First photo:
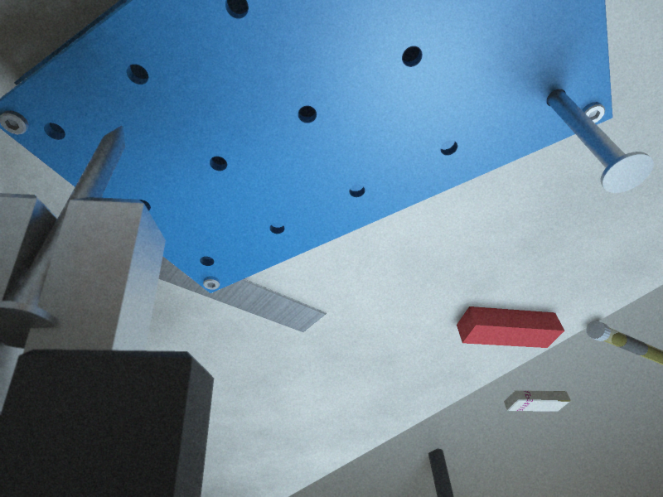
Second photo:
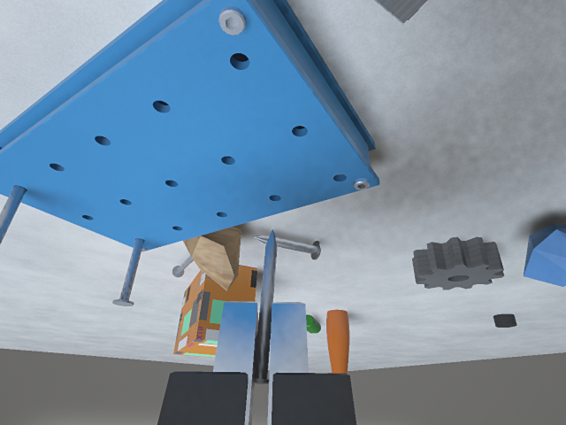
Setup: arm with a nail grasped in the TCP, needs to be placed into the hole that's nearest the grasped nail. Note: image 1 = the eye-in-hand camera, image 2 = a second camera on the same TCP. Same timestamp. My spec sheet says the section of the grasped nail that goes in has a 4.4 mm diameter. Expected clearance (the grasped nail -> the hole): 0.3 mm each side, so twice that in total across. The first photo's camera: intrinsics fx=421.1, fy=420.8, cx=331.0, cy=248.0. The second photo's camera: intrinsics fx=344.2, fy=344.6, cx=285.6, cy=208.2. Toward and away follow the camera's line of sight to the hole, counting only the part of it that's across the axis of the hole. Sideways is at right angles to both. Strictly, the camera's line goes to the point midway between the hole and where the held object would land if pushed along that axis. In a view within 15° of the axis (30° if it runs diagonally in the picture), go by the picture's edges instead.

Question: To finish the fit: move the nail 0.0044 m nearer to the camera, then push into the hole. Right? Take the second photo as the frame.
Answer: Not yet. That move goes the wrong way. Shift the nail 0.0044 m further from the camera. Then slide it straight in.
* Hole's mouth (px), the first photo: [137, 74]
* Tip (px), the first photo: [122, 127]
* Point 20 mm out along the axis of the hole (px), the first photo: [112, 115]
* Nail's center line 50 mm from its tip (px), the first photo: [25, 314]
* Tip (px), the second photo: [272, 229]
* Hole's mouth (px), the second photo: [275, 198]
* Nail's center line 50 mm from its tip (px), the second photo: [260, 374]
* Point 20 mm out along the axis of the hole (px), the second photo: [272, 242]
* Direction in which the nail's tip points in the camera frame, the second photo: [0.06, -0.87, 0.49]
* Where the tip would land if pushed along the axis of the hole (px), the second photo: [275, 192]
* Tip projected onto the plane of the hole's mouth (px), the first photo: [141, 92]
